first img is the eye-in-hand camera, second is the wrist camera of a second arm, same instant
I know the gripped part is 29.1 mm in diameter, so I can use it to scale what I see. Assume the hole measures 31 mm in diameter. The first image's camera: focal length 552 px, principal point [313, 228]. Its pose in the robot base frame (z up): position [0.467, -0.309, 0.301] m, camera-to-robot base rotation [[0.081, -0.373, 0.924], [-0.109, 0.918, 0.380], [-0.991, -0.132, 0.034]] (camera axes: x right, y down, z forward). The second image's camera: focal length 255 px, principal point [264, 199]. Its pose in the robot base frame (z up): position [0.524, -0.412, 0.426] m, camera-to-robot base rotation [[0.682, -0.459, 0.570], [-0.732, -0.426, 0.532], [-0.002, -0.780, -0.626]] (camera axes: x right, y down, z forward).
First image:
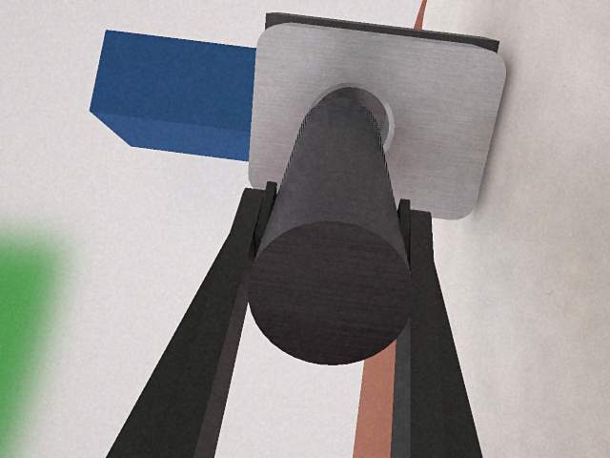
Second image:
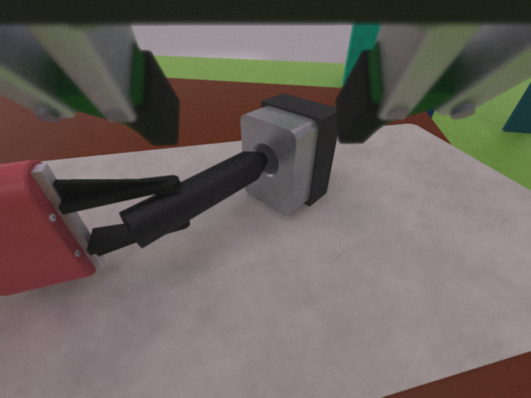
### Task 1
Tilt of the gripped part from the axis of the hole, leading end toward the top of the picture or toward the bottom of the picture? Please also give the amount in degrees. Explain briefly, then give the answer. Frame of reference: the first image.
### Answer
Leading end at [339, 127]
50 mm back along its center line: [337, 165]
If it were straight, that would be at [333, 161]
The difference has a component of 4.7 px toward the bottom of the picture
At about 3.21 px/mm, that's 4.7 / 3.21 = 1.5 mm
Its tail end leans asin(1.5 / 50) = 2° that way, so its leading end points toward the top of the picture
Answer: 2° up
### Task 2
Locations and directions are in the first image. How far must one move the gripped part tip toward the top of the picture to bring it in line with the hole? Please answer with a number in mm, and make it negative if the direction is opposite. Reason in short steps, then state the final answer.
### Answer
Leading end at [339, 127], hole at [349, 127]
Gap along the axis ≈ 4.2 mm
Pushed straight in, it lands at [340, 125]
Its miss has a component of 2.5 px toward the top of the picture
Scale that way ≈ 2.53 px/mm
Offset = 2.5 / 2.53 = 1.0 mm
Answer: -1.0
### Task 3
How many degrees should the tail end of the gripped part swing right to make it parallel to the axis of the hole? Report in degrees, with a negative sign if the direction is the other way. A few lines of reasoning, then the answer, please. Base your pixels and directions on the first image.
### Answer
Leading end at [339, 127]
50 mm back along its center line: [337, 165]
If it were straight, that would be at [333, 161]
The difference has a component of 3.9 px right
At about 3.3 px/mm, that's 3.9 / 3.3 = 1.2 mm
Its tail end leans asin(1.2 / 50) = 1° that way, so its leading end points left
Answer: -1
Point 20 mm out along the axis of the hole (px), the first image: [348, 139]
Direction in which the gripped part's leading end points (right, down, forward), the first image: [0.06, -0.40, 0.91]
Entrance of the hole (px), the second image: [265, 160]
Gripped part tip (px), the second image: [262, 158]
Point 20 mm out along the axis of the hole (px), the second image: [250, 168]
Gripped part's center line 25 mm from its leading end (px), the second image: [243, 169]
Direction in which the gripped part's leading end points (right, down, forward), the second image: [0.70, -0.47, 0.54]
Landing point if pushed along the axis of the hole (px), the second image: [265, 157]
